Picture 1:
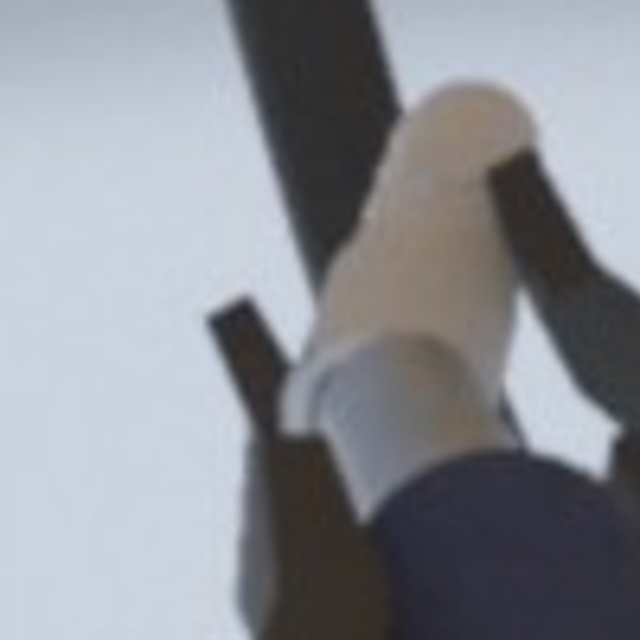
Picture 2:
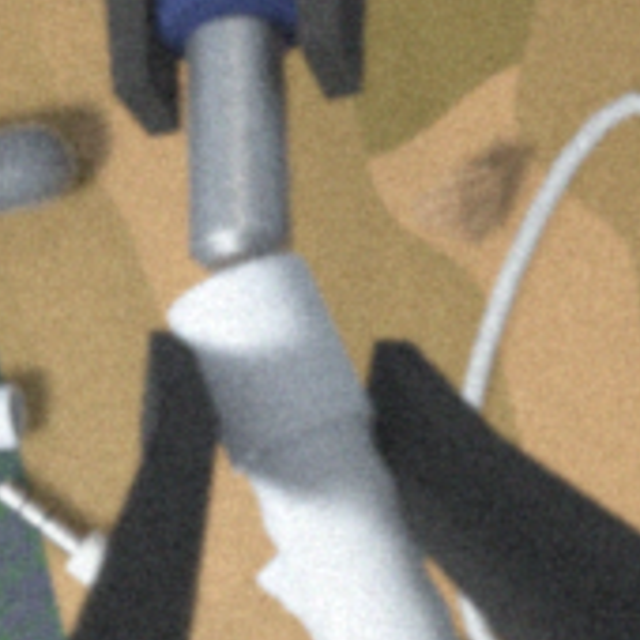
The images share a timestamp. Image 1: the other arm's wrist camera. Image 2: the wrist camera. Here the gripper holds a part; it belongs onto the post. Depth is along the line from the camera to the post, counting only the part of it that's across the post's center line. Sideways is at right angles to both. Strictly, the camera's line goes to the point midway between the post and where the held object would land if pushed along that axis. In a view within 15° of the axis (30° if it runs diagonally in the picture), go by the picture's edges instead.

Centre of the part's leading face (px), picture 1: [385, 421]
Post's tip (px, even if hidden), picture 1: [395, 398]
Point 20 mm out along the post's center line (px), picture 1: [353, 315]
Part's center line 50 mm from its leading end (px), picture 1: [464, 161]
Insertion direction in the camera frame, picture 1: [0.01, 0.45, -0.89]
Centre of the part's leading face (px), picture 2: [235, 288]
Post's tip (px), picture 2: [241, 265]
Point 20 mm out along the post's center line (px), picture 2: [245, 420]
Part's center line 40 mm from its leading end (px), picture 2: [371, 603]
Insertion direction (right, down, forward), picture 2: [0.03, -0.95, 0.30]
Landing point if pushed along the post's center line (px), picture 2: [234, 253]
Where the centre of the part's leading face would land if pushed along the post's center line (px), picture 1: [395, 442]
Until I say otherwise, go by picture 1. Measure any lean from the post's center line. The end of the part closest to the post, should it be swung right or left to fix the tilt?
It should be swung right.
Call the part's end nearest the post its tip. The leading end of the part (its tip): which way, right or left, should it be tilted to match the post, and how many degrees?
Right, 21°
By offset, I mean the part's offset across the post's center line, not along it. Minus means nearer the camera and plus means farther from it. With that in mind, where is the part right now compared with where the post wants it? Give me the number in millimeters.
+3.6 mm
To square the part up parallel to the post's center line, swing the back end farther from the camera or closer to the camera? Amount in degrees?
Farther, 1°
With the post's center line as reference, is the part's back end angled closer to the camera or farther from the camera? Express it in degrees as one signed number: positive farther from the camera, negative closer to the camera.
-1
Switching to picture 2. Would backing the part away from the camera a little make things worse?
No
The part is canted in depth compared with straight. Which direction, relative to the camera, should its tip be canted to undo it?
Away from the camera
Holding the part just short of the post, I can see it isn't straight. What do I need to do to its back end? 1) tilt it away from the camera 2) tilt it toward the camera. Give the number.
2
